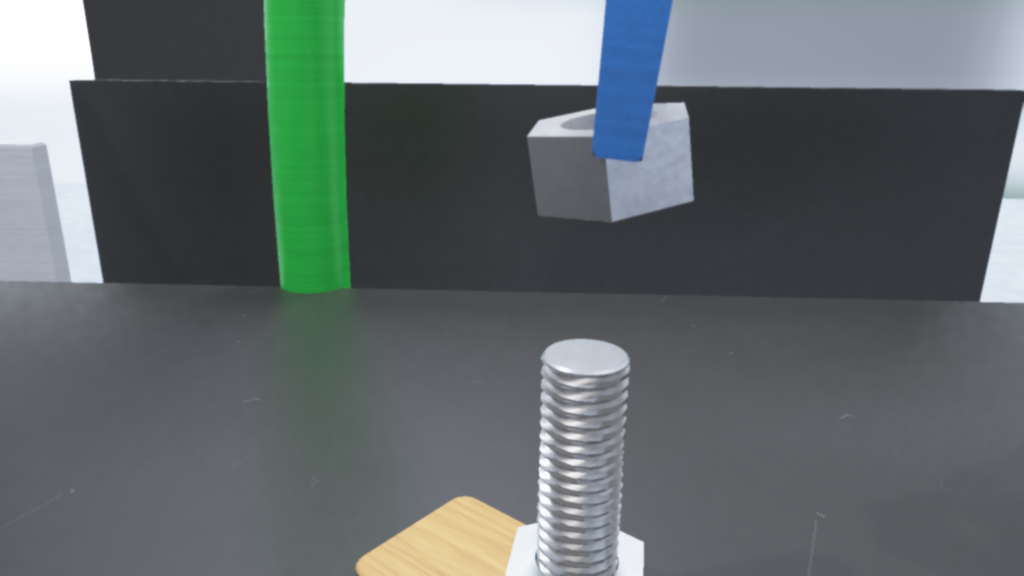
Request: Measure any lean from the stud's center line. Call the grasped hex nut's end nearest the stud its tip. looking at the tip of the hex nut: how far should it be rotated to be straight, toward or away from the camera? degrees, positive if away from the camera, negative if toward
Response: -5°
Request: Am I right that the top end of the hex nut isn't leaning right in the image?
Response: Yes
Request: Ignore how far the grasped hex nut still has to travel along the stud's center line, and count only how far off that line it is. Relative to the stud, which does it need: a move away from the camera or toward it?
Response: toward
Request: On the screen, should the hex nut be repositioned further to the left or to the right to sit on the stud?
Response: It should be repositioned further to the left.
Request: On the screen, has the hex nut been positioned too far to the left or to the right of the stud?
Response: It has been positioned too far to the right.
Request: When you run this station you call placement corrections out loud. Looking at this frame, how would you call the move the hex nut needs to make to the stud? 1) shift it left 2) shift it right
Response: 1
